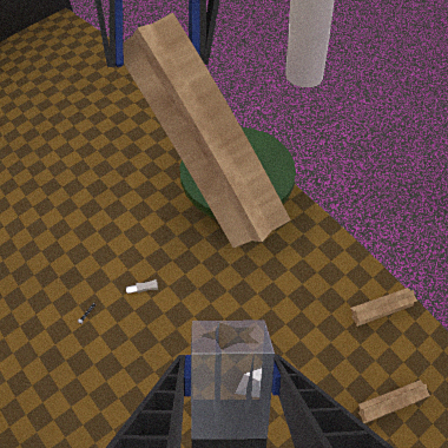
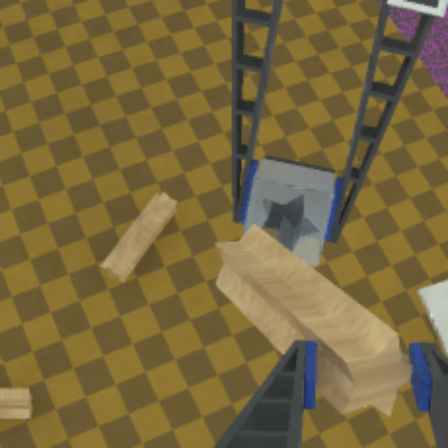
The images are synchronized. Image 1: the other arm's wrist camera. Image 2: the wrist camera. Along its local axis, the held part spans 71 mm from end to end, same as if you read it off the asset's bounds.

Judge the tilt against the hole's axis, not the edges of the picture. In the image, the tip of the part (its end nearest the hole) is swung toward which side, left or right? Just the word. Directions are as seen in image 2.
left
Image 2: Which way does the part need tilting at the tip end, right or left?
Right
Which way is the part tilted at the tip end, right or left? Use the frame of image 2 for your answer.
Left
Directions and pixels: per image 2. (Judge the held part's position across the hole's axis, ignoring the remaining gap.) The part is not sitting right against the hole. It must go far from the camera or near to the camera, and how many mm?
Near to the camera, by 3.7 mm.
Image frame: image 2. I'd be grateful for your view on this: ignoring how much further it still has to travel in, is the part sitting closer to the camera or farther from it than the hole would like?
farther
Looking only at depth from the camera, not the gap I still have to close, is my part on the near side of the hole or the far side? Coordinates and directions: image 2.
It's on the far side.
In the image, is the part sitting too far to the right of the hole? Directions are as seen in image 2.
No
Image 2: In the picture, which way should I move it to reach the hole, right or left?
right
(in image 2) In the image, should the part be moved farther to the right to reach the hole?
Yes
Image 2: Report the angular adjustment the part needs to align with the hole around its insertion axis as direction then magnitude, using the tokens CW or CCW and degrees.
CW 10.7
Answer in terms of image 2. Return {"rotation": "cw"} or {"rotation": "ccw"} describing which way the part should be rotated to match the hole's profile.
{"rotation": "cw"}
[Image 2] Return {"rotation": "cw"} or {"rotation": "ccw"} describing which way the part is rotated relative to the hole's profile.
{"rotation": "ccw"}
